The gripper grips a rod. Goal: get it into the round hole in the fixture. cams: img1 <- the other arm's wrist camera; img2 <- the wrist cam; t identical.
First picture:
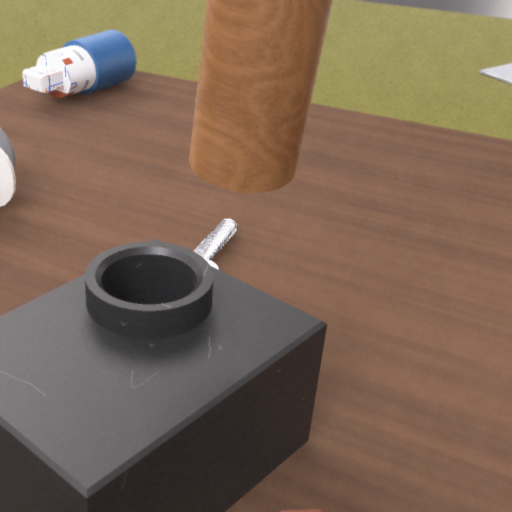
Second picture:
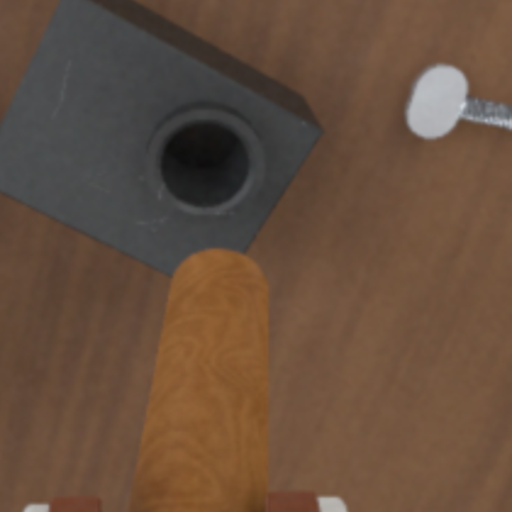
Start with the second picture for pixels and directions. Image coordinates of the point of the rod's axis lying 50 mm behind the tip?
[202, 475]
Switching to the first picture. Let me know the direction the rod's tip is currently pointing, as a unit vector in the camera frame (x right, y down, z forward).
[-0.04, 0.76, 0.65]
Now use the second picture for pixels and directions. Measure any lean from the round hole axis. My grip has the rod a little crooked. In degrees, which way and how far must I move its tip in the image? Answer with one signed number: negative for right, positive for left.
6°
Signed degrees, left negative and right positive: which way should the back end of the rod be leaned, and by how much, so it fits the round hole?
+6°
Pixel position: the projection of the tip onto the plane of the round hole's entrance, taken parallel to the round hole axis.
[213, 239]
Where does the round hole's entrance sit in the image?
[205, 168]
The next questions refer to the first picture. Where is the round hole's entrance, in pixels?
[149, 273]
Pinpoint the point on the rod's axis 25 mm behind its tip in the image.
[264, 28]
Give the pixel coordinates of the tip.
[242, 163]
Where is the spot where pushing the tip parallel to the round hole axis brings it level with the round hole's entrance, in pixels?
[233, 281]
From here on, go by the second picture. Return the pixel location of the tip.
[219, 291]
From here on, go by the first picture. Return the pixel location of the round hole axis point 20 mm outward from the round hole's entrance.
[149, 184]
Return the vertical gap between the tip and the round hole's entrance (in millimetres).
25.4 mm
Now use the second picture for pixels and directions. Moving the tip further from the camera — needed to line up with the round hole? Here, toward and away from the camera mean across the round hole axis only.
no
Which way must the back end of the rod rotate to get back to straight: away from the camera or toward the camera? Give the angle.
Toward the camera, 4°
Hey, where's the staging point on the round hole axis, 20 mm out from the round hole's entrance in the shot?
[208, 201]
